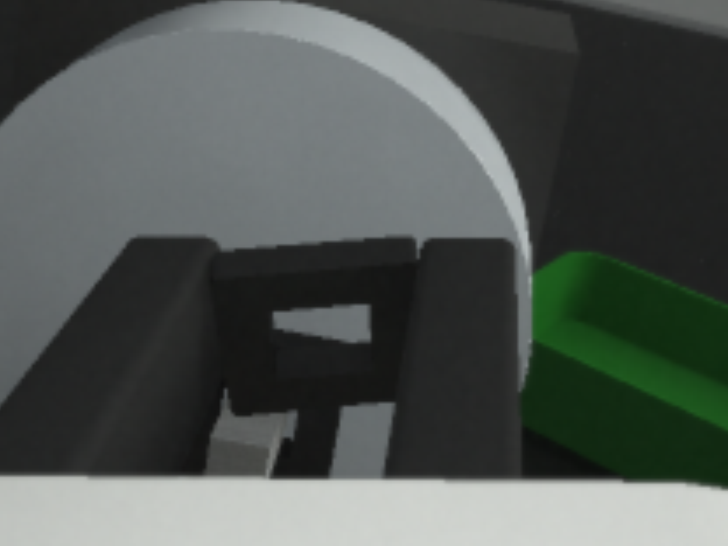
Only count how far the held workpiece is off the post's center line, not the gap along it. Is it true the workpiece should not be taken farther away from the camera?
No

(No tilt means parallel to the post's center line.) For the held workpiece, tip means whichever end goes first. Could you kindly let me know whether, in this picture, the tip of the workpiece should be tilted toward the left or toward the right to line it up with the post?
The tip should be tilted toward the right.

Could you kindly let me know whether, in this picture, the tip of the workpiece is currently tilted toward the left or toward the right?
The tip is tilted toward the left.

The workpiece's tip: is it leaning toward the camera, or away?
toward

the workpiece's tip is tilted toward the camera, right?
yes

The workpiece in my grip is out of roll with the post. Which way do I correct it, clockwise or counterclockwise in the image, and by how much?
Clockwise, by 10.9°.

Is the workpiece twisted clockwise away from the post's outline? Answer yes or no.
No

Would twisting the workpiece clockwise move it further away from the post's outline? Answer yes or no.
No

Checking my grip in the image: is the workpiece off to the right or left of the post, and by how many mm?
Right, 3.6 mm

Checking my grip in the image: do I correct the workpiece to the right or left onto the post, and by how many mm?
Left, 3.6 mm
